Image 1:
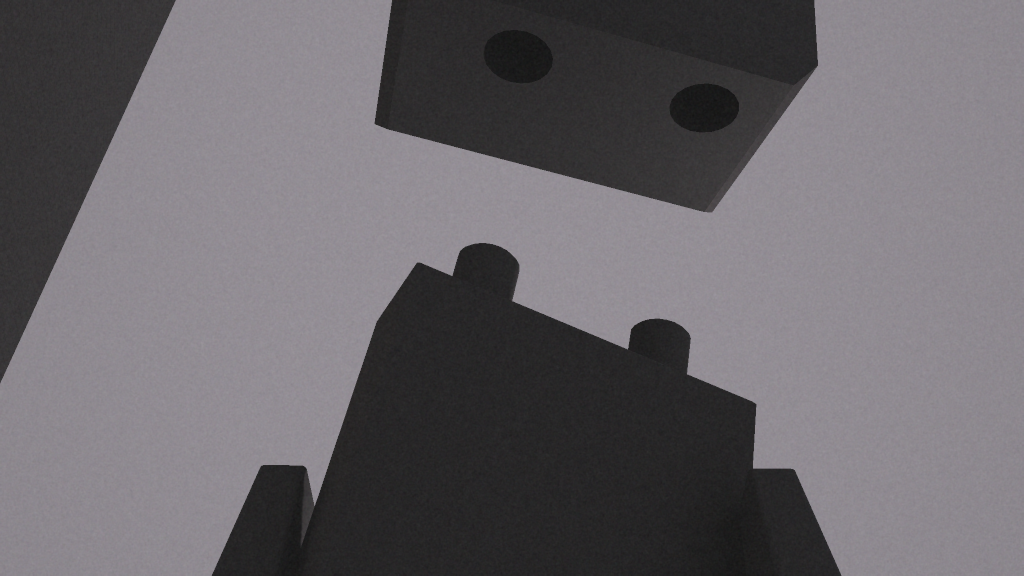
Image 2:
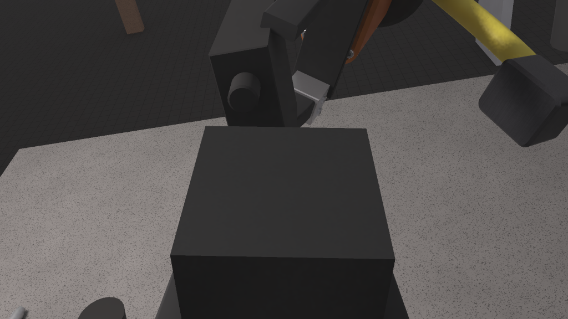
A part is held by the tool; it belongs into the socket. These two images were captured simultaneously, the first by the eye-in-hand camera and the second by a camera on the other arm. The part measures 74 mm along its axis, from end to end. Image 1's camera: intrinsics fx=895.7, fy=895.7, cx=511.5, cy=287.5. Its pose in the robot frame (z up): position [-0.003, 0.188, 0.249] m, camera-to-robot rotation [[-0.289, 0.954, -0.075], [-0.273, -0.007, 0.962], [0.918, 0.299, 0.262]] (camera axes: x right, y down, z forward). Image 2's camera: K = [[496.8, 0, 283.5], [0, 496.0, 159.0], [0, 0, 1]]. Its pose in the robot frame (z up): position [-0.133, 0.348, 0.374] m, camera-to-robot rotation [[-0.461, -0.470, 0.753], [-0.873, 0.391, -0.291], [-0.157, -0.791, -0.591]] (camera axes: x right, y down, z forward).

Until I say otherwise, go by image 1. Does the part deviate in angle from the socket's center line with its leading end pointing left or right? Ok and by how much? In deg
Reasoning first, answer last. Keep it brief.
Leading end at [577, 297]
30 mm back along its center line: [539, 491]
If it were straight, that would be at [553, 495]
The difference has a component of 13.9 px left
At about 7.91 px/mm, that's 13.9 / 7.91 = 1.8 mm
Its tail end leans asin(1.8 / 30) = 3° that way, so its leading end points right
=> 3 deg right
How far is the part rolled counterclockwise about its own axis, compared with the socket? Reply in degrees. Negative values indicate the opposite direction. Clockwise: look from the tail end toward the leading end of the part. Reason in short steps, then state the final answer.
Across its leading end, its midline runs from [462, 247] to [685, 343]
Matched to the socket, that would run from [455, 260] to [696, 333]
So it's rolled about 11° clockwise
=> -11
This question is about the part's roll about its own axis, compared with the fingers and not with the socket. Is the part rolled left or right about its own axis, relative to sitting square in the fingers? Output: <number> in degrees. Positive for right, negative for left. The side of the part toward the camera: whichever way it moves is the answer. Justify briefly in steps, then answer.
Across its leading end, its midline runs from [462, 247] to [685, 343]
Square in the fingers, that would run from [454, 277] to [705, 317]
So it's rolled about 25° right
=> 25
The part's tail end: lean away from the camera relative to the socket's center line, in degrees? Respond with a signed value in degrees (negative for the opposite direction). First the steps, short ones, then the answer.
If it were straight, the part would be seen about 58° from end-on
It's seen about 57° from end-on
Its tail end leans 58 - 57 = 1° towards the camera, so its leading end points away from the camera
=> -1
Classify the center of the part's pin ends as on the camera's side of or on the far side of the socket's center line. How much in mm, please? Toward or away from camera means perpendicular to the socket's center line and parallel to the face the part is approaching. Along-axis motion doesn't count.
16.8 mm to the far side
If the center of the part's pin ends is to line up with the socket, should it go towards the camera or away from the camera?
towards
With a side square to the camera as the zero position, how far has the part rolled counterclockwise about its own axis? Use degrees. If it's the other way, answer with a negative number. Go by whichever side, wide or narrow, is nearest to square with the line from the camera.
-22
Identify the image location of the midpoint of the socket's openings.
[612, 83]
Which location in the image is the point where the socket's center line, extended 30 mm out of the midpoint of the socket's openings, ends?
[592, 252]
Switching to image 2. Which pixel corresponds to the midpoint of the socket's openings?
[311, 208]
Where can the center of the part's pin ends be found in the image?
[253, 142]
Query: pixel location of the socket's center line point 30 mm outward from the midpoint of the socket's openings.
[308, 143]
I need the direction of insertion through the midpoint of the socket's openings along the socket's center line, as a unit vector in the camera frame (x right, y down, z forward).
[-0.02, 0.58, -0.81]
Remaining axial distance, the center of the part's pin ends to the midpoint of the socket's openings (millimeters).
26.3 mm
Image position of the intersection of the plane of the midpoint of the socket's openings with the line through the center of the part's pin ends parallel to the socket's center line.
[246, 199]
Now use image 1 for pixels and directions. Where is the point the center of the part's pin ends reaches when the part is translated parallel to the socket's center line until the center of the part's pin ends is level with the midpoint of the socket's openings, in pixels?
[594, 159]
